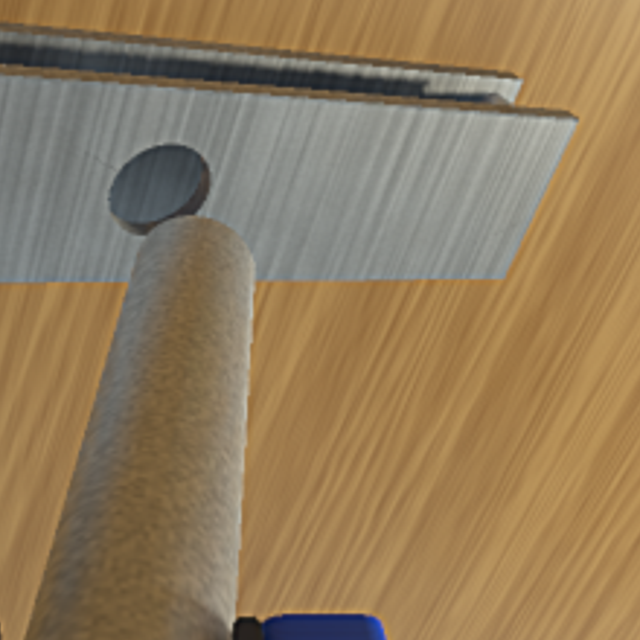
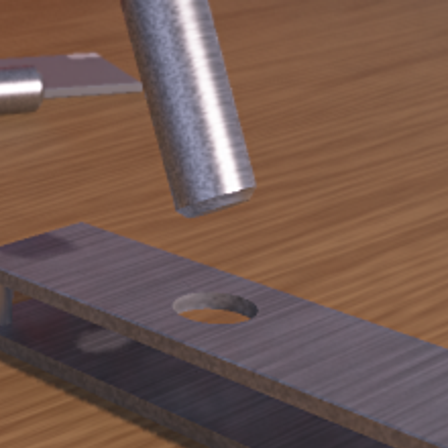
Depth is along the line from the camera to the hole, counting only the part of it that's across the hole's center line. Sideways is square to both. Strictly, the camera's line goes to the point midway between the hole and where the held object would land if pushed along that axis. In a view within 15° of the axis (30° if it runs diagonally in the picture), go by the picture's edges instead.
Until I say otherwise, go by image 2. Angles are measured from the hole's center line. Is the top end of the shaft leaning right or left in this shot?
Left.
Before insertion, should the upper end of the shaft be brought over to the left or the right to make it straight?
right
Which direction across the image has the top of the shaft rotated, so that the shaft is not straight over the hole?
Left
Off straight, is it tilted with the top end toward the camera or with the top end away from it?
Top away
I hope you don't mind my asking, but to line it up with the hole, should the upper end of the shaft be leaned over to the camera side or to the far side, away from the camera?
Camera side
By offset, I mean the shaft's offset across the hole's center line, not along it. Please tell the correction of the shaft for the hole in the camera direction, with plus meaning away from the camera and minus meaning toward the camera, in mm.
-2.5 mm
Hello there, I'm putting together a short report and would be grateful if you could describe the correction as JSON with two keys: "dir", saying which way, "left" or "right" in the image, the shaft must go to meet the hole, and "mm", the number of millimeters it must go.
{"dir": "right", "mm": 1.2}
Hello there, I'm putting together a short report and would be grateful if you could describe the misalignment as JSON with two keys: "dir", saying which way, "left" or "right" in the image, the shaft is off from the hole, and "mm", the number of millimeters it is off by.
{"dir": "left", "mm": 1.2}
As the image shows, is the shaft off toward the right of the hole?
No
